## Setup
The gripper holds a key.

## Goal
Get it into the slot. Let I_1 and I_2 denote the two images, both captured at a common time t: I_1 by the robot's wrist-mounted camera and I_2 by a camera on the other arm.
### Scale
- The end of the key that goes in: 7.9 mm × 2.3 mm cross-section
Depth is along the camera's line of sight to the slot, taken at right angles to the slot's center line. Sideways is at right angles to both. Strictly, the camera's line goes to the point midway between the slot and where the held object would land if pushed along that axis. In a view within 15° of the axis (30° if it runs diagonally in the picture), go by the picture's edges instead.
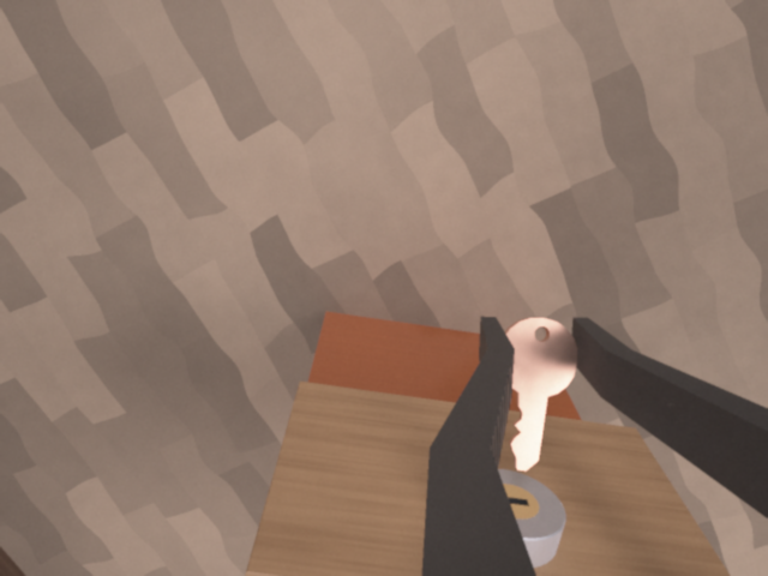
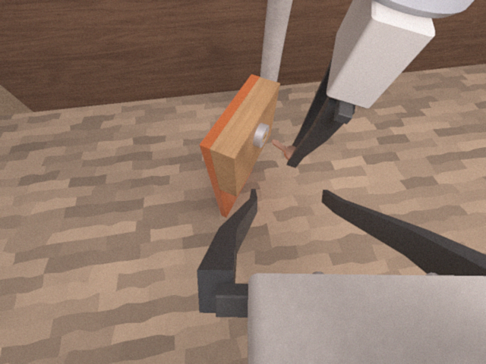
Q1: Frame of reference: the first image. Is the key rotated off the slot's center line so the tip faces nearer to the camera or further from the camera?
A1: Nearer

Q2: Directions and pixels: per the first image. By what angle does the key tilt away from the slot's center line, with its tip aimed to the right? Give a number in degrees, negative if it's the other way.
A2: +6
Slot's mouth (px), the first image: (512, 500)
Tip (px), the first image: (520, 469)
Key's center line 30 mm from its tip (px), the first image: (537, 354)
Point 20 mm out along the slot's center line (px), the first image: (530, 436)
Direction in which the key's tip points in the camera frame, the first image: [-0.15, 0.99, -0.02]
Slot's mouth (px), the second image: (264, 137)
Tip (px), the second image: (272, 140)
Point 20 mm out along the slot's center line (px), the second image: (280, 142)
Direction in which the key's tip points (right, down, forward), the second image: [-0.83, -0.53, -0.13]
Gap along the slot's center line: 9.6 mm
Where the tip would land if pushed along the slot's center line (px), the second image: (264, 137)
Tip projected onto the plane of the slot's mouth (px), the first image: (512, 499)

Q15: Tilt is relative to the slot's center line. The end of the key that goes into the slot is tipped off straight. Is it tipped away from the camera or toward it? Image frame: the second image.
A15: toward

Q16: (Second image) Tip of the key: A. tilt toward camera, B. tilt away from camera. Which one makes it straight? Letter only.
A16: B
